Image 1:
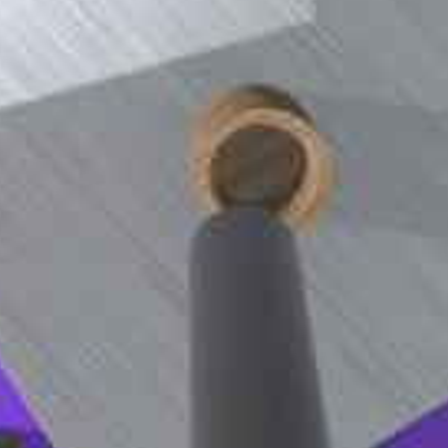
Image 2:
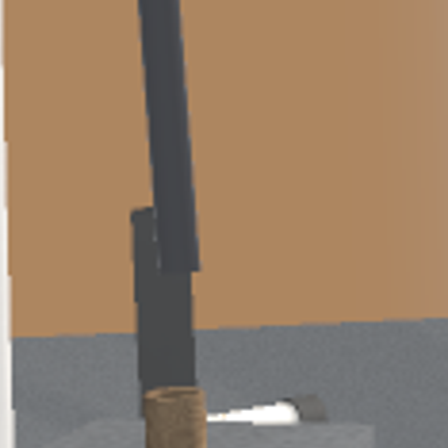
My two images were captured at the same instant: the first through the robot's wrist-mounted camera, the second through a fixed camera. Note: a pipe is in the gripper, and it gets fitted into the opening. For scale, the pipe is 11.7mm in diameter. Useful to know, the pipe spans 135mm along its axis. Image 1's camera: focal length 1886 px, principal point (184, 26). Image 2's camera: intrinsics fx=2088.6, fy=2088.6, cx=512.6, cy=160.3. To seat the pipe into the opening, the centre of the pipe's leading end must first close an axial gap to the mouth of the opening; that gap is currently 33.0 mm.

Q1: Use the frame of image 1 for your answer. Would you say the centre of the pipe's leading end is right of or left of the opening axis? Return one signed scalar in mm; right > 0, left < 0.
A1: -5.0

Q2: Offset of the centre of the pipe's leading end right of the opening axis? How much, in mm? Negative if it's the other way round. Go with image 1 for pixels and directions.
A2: -5.0

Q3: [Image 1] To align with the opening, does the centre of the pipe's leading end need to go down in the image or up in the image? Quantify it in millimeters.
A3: up, 1.7 mm

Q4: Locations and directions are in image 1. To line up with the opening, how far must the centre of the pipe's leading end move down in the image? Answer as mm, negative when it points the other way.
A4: -1.7

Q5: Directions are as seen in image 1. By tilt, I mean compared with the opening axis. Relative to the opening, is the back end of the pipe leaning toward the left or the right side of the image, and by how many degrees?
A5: Toward the left side, 3 degrees

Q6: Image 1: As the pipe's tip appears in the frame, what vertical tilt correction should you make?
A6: Tip tilted down
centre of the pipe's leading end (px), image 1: (243, 258)
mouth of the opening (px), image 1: (263, 175)
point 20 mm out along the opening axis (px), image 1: (279, 213)
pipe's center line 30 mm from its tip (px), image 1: (254, 379)
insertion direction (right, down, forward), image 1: [-0.05, -0.13, 0.99]
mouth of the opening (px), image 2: (174, 393)
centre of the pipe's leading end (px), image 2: (179, 273)
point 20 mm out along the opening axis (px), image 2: (170, 322)
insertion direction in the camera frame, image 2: [0.03, 1.00, 0.09]
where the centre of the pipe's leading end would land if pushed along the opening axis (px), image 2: (185, 389)
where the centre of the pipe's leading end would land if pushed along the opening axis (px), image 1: (222, 189)
